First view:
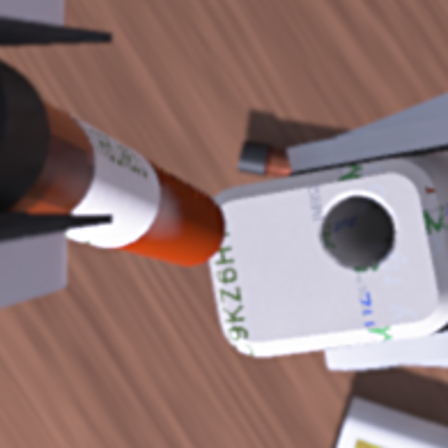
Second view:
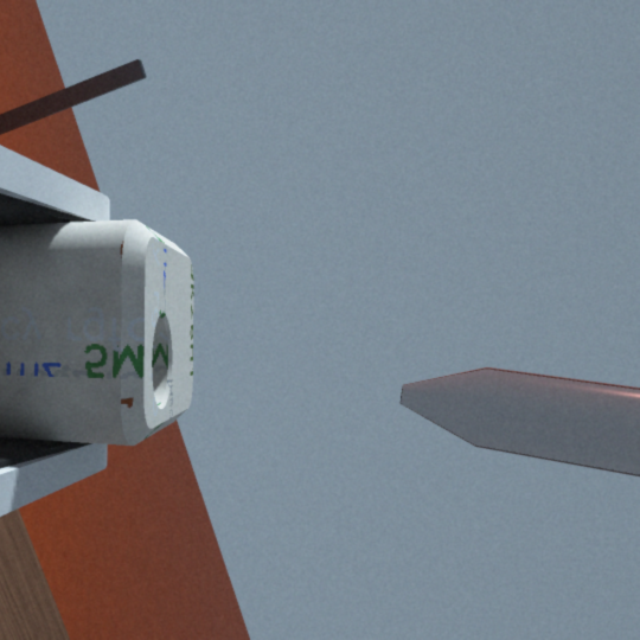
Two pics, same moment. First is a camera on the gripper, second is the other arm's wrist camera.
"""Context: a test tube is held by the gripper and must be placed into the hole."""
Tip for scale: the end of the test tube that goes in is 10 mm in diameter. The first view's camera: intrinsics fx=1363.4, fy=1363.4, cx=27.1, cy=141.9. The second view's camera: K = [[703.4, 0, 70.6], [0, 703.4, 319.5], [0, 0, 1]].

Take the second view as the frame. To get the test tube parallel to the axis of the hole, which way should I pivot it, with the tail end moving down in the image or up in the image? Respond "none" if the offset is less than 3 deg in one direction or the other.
Up
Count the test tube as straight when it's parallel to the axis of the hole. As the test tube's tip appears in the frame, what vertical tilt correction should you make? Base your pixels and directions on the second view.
Tip tilted down
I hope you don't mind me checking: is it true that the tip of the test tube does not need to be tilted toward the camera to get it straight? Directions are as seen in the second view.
No
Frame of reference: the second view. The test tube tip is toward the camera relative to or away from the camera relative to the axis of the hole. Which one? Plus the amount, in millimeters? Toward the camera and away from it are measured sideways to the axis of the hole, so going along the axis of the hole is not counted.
Away, 15 mm
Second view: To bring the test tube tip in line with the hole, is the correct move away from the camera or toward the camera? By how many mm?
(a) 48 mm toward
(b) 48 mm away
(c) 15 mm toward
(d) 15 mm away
c
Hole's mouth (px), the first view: (357, 231)
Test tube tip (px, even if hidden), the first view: (200, 232)
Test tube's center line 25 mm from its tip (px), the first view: (161, 216)
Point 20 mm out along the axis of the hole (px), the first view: (327, 241)
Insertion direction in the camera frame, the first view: [0.42, -0.01, 0.91]
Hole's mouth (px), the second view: (162, 360)
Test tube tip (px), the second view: (401, 394)
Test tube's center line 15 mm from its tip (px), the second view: (538, 416)
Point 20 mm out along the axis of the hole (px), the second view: (335, 364)
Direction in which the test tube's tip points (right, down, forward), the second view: [-0.87, -0.12, 0.47]
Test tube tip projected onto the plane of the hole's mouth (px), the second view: (184, 386)
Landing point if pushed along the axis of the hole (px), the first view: (257, 219)
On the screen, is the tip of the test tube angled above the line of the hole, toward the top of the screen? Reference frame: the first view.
No
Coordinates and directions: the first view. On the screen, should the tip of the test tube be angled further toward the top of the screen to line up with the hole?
Yes
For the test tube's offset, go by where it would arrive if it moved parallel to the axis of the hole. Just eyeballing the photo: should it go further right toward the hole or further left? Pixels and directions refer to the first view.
It should go further right.
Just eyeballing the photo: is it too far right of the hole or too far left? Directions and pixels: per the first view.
It's too far left.
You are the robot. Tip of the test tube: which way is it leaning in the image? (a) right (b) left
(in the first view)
b
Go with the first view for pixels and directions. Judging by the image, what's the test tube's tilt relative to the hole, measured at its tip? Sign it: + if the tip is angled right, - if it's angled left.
-7°
